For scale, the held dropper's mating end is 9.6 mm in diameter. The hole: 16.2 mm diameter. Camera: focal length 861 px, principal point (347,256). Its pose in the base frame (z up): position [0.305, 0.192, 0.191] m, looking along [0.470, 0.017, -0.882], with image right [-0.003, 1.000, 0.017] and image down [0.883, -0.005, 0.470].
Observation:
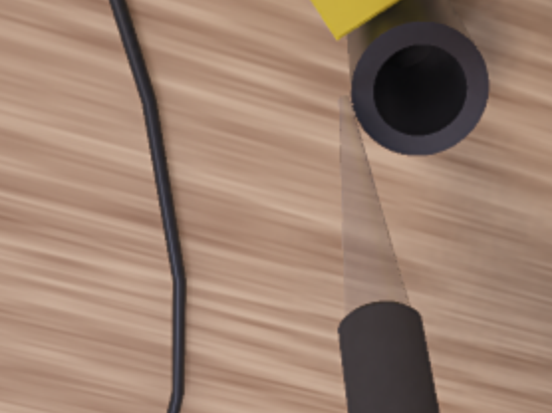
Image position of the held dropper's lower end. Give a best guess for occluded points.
(344,99)
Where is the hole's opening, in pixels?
(420,91)
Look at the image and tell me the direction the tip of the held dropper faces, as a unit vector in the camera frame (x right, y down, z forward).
[-0.11, -0.81, 0.58]
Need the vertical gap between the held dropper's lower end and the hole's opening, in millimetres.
2.5
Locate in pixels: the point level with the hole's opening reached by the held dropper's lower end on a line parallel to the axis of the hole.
(344,95)
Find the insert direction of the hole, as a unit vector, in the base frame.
[0.00, 0.00, -1.00]
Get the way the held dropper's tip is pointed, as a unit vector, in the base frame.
[-0.44, -0.10, -0.89]
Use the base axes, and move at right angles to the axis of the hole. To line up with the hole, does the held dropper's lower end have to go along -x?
Yes
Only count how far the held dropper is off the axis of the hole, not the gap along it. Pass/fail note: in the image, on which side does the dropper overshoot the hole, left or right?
Left
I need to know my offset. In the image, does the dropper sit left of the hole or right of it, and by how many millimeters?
Left of it, 12.9 mm
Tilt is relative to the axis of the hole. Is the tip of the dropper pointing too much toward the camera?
Yes
